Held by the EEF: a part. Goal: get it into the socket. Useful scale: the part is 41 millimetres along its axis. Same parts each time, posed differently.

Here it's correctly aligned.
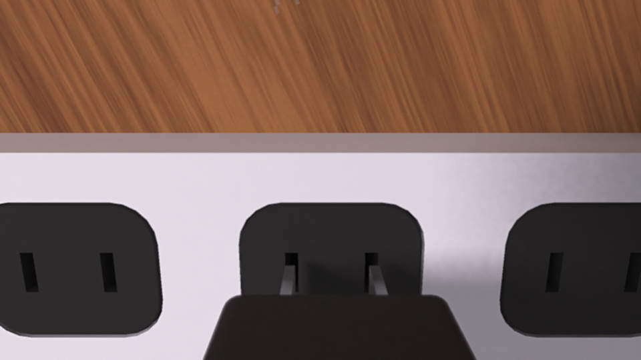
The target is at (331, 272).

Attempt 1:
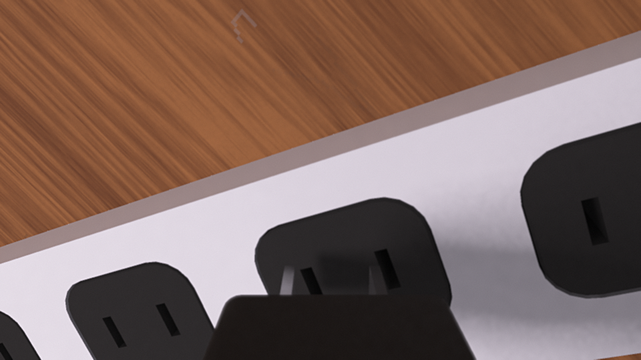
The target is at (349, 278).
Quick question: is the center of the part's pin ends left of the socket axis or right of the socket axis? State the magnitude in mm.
left, 2.3 mm
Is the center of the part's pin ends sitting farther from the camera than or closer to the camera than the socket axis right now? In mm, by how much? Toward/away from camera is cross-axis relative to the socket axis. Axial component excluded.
closer, 0.1 mm
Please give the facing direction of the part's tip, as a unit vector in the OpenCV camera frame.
[0.00, -0.25, 0.97]

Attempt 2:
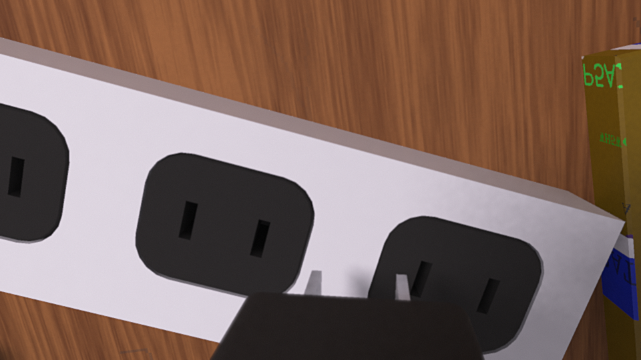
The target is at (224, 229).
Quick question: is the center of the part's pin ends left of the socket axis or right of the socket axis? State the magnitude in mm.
right, 23.0 mm
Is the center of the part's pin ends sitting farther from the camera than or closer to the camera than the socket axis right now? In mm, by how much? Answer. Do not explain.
farther, 1.8 mm
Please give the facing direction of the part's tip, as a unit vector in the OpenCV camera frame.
[0.12, -0.21, 0.97]

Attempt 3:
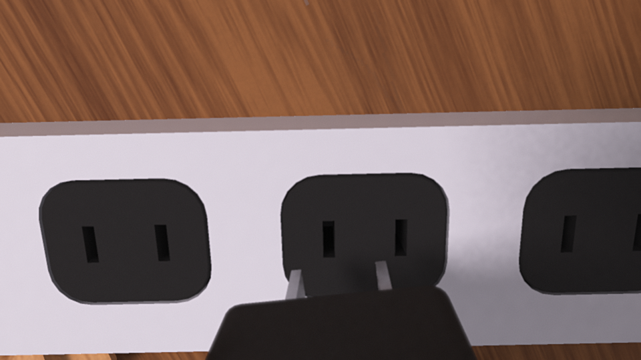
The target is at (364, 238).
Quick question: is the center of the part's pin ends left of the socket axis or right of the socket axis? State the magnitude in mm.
left, 5.1 mm
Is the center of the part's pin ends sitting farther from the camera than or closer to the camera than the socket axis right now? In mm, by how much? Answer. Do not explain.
farther, 1.7 mm
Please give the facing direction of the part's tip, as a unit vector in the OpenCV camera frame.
[0.04, -0.25, 0.97]
